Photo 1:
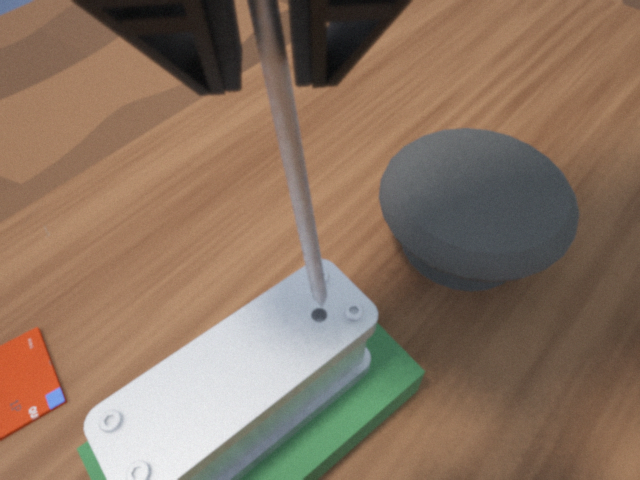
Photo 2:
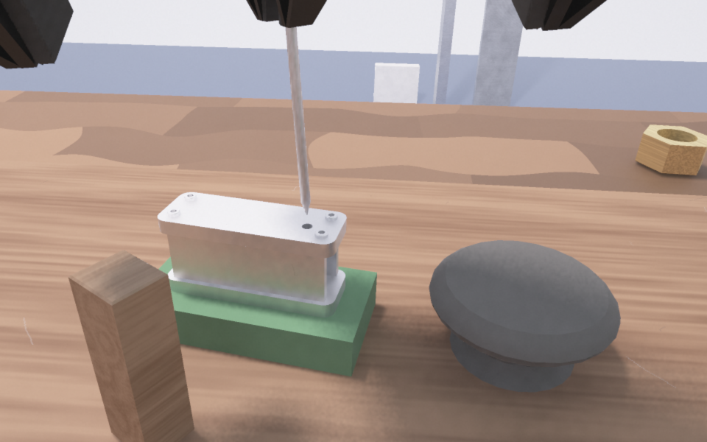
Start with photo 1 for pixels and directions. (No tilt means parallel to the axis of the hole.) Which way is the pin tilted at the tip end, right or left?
Right
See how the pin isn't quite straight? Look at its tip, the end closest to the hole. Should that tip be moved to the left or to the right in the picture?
Left
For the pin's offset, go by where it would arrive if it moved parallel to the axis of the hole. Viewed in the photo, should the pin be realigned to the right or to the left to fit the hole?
Left
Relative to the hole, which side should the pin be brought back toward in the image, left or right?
Left
